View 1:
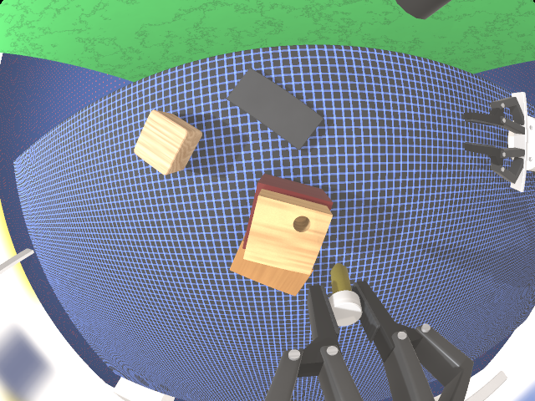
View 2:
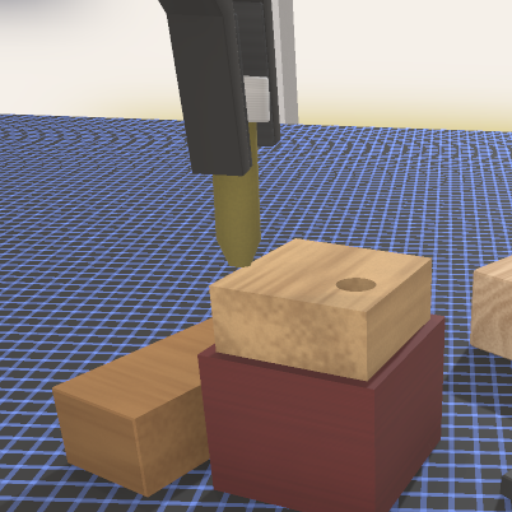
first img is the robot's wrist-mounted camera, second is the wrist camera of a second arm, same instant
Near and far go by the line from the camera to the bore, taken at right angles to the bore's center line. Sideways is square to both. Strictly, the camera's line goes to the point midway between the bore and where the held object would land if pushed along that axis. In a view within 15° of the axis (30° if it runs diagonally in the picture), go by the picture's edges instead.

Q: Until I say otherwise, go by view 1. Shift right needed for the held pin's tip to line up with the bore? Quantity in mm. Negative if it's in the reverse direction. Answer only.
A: -15.4

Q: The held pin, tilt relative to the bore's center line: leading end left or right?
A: Right

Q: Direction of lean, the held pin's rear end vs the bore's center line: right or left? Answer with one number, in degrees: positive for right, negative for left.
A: -7

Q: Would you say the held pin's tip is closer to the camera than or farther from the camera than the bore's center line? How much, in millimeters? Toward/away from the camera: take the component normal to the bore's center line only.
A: 35.6 mm farther

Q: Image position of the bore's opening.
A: (301, 224)

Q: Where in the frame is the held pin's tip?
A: (338, 266)

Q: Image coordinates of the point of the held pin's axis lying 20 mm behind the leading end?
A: (340, 283)

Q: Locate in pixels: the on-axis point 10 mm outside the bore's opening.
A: (303, 229)

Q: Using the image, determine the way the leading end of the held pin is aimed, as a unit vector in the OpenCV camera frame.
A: [0.21, -0.28, 0.94]

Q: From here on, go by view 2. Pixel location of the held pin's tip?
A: (239, 265)

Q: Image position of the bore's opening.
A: (356, 284)

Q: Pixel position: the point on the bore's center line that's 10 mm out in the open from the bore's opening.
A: (355, 253)

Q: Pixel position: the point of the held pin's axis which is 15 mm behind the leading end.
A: (237, 210)

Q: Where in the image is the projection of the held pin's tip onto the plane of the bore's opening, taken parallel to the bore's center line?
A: (243, 310)

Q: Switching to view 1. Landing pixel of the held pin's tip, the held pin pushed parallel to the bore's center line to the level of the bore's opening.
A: (334, 256)

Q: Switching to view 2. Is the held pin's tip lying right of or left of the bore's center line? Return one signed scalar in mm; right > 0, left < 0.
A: -33.6

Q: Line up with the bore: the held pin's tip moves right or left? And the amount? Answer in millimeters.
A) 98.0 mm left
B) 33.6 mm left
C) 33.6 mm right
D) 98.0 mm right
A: C
